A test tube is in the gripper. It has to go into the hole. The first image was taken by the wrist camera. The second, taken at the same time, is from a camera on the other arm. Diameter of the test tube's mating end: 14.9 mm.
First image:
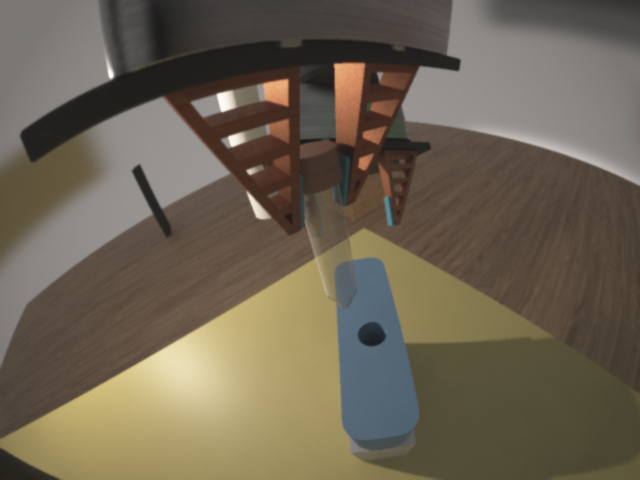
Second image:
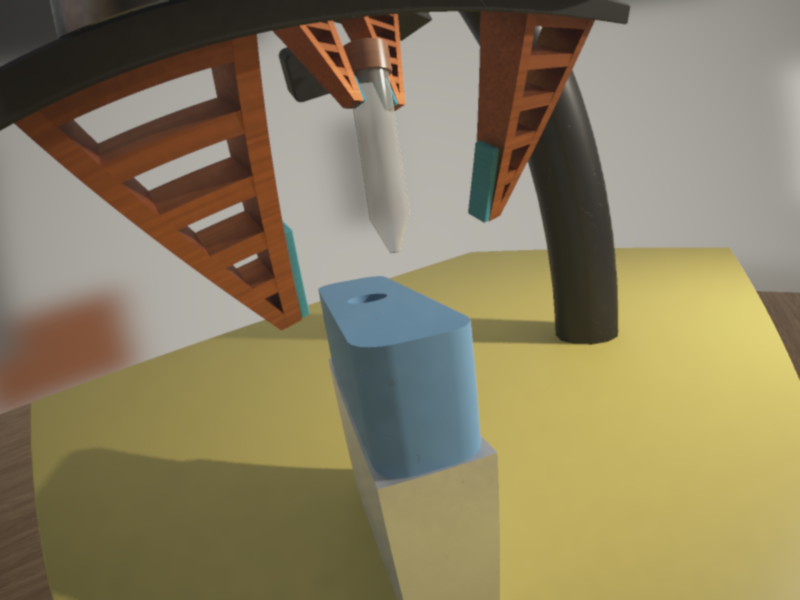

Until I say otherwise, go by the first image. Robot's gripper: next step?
Move the test tube 11.0 mm right and 8.8 mm toward the camera. Then slide it straight in.
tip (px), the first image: (345, 306)
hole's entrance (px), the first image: (372, 333)
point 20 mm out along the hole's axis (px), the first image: (369, 311)
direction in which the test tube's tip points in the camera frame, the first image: [0.21, 0.79, 0.58]
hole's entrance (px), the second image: (367, 298)
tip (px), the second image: (394, 252)
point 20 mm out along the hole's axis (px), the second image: (359, 247)
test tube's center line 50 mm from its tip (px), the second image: (374, 119)
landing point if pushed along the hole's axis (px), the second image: (401, 296)
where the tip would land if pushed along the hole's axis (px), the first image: (349, 324)
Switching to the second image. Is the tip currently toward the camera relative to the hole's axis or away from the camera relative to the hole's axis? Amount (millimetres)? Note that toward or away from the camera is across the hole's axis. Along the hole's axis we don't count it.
toward, 5.8 mm
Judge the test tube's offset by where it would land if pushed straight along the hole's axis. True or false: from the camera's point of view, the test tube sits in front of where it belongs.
True
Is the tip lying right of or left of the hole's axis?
right
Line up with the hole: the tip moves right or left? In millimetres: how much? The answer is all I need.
left, 12.9 mm
